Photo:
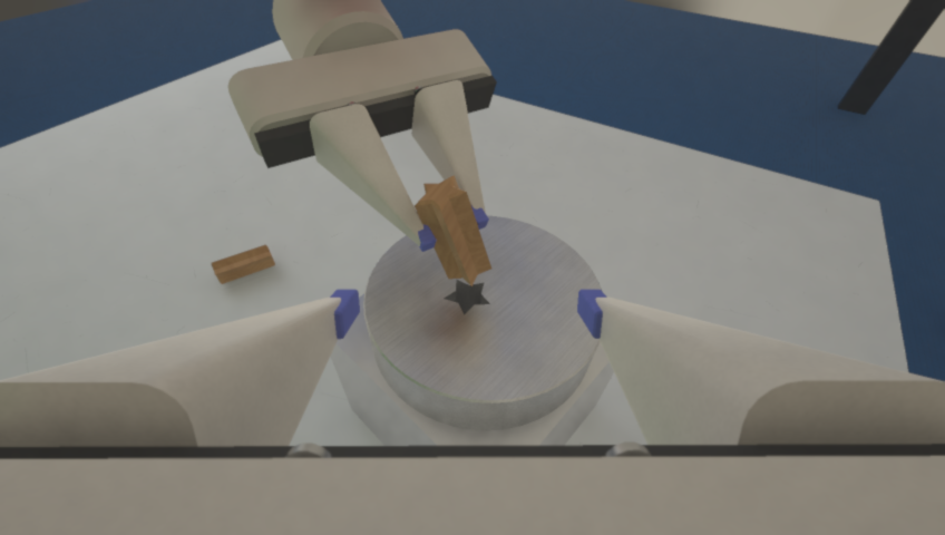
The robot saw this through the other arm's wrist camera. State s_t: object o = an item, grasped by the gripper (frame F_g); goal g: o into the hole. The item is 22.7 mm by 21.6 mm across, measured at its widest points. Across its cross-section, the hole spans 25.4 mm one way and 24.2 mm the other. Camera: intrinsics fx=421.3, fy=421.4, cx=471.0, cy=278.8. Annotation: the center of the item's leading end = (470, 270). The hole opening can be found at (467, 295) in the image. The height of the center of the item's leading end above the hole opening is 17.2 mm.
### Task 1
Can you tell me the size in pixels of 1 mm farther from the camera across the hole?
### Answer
1.4

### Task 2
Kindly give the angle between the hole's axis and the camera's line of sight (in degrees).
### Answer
40°

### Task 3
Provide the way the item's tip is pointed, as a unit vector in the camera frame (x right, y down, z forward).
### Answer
[0.25, 0.61, 0.75]

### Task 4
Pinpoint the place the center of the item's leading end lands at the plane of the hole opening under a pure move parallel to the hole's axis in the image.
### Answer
(469, 292)

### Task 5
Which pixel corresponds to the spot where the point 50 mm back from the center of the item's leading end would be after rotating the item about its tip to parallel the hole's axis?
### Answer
(473, 188)

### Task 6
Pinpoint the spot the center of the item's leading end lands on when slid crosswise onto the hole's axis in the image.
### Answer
(468, 273)

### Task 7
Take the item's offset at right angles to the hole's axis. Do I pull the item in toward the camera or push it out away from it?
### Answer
Pull it in toward the camera, 2.5 mm.

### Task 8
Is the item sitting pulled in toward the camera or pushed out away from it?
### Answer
Pushed out away from the camera, 2.5 mm.

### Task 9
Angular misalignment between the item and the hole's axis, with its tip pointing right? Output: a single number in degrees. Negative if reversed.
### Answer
16

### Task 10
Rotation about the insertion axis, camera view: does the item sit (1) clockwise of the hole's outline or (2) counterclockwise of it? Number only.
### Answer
2

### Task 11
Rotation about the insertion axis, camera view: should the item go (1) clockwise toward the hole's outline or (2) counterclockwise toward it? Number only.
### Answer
1

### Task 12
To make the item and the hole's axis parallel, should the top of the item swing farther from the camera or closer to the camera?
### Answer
farther

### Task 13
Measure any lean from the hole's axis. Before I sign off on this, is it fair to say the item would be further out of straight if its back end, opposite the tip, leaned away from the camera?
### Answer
No
